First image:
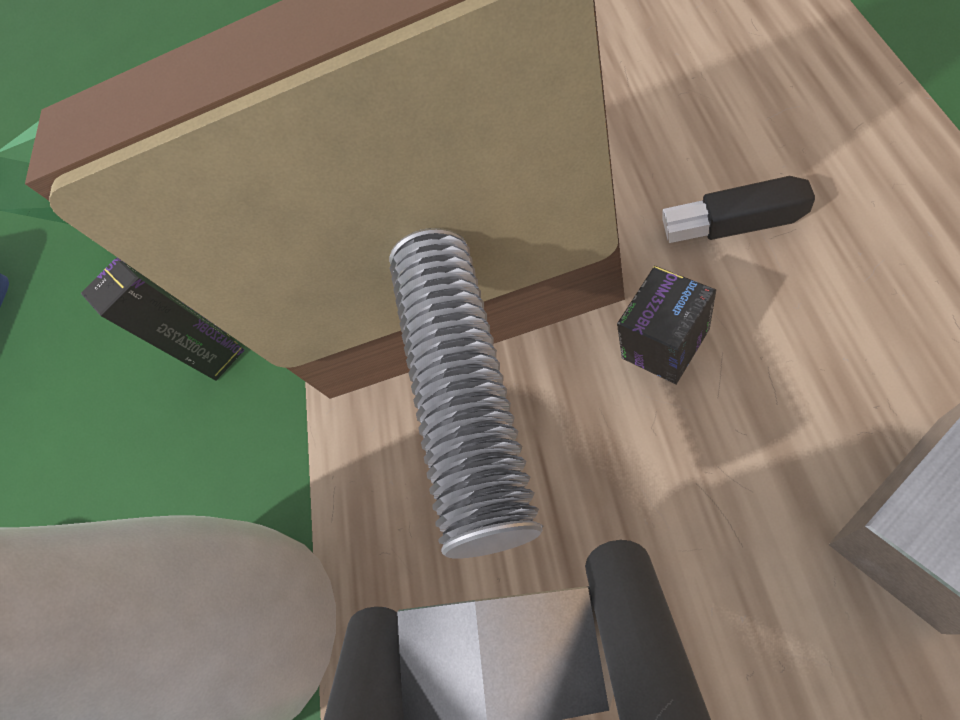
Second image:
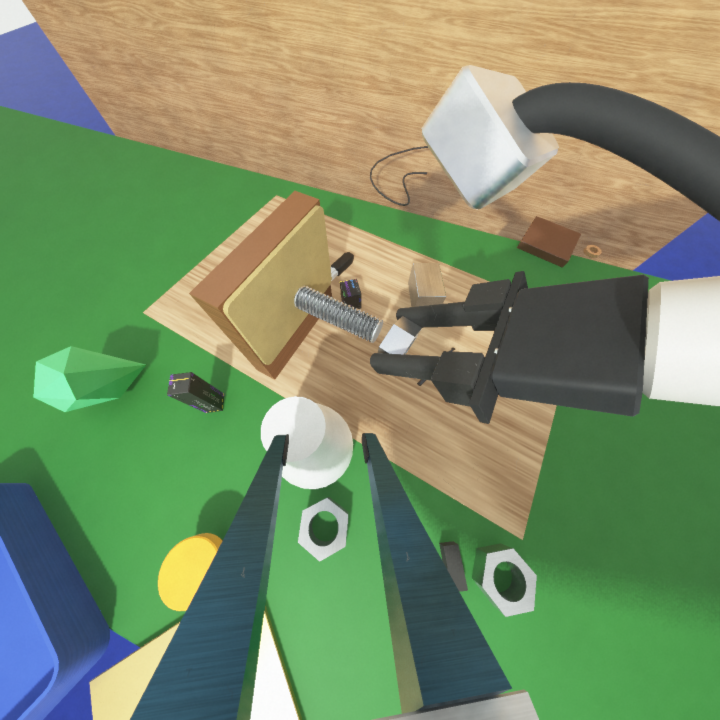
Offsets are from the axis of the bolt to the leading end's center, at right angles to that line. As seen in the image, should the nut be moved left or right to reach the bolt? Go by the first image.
Right
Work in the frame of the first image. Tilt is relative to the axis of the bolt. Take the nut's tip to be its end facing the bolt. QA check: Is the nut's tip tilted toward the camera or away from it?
The tip is tilted 5° toward the camera.
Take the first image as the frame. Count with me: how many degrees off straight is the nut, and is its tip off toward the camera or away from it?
5 degrees, toward the camera.
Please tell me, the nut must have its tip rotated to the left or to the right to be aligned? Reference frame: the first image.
To the left.
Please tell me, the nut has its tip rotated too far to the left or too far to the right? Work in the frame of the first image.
Too far to the right.
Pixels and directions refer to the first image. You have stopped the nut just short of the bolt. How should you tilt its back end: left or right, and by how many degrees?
Right, 6°
